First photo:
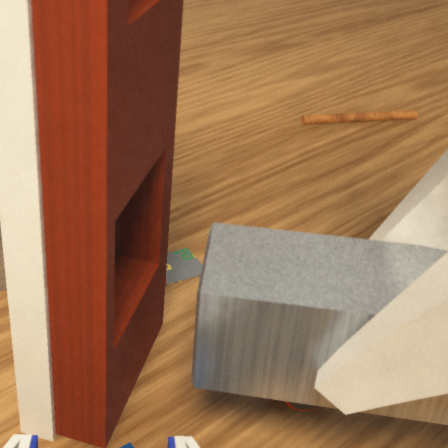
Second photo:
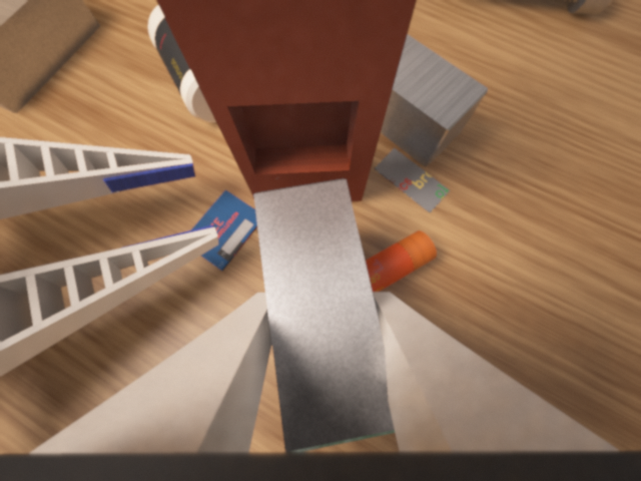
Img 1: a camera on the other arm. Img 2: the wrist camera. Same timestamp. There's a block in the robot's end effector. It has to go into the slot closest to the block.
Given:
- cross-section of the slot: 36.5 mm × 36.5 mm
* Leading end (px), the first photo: (200, 302)
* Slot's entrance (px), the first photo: (140, 245)
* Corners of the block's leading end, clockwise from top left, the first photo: (210, 226), (204, 309), (191, 382), (196, 293)
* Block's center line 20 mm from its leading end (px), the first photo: (282, 312)
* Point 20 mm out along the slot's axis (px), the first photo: (220, 263)
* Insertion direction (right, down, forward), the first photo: [-0.95, -0.19, 0.24]
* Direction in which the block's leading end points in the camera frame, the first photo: [-0.98, -0.11, 0.14]
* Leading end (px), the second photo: (302, 205)
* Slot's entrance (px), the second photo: (298, 143)
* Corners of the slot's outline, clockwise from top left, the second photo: (227, 106), (359, 100), (349, 170), (255, 174)
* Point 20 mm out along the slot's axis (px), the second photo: (300, 198)
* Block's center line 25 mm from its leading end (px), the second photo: (314, 272)
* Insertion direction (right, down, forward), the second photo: [-0.05, -0.95, 0.29]
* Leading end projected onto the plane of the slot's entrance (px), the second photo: (301, 165)
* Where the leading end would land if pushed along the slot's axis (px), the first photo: (139, 287)
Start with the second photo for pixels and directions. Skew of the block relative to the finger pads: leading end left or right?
Left
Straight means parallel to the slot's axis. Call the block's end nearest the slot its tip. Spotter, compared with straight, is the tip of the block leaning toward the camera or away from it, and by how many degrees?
Away from the camera, 1.8°
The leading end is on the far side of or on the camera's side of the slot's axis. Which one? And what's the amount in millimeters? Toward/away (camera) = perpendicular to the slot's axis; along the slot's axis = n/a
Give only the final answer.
Far side, 13.1 mm
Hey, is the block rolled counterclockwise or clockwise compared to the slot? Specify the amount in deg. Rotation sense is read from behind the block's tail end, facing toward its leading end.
0.0°
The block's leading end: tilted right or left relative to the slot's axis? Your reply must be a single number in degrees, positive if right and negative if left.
-7.2
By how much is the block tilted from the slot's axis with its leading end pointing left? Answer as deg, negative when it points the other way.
7.2
